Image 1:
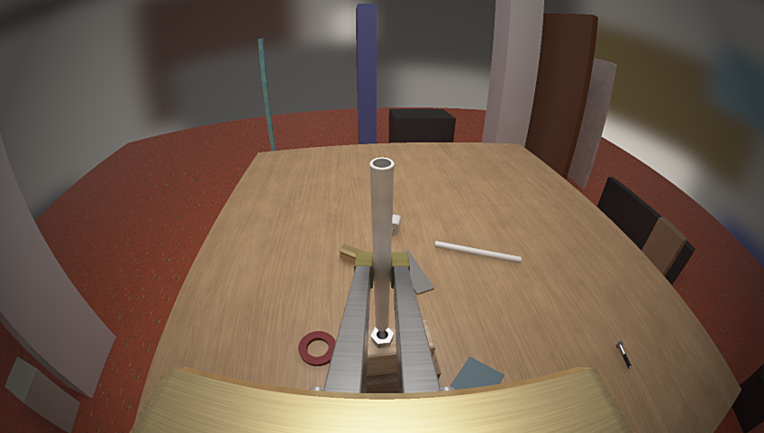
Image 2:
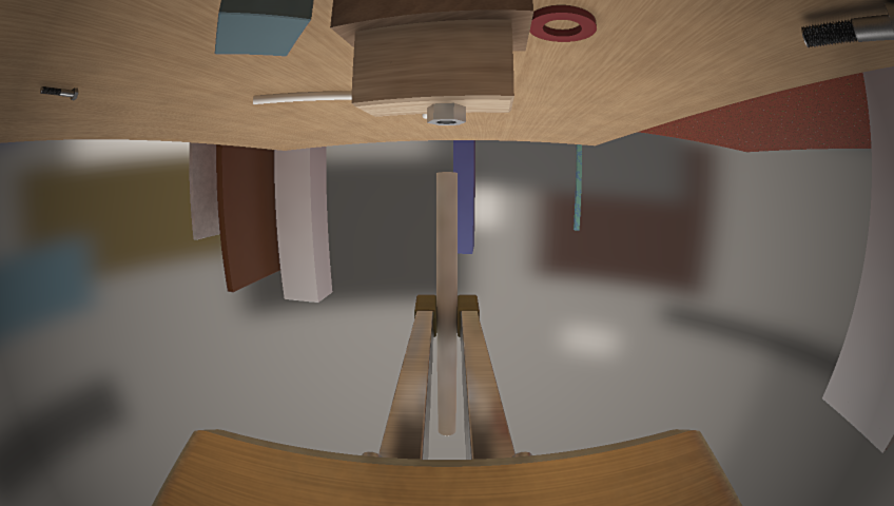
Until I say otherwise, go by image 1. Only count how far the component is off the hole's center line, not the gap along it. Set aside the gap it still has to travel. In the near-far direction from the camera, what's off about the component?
It's too near the camera.
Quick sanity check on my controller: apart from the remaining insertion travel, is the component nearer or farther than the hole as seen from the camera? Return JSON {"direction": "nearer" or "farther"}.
{"direction": "nearer"}
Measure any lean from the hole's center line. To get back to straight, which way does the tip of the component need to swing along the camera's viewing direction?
Toward the camera
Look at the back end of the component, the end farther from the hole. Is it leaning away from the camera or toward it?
Toward it
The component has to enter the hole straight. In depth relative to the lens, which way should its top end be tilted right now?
Away from the lens
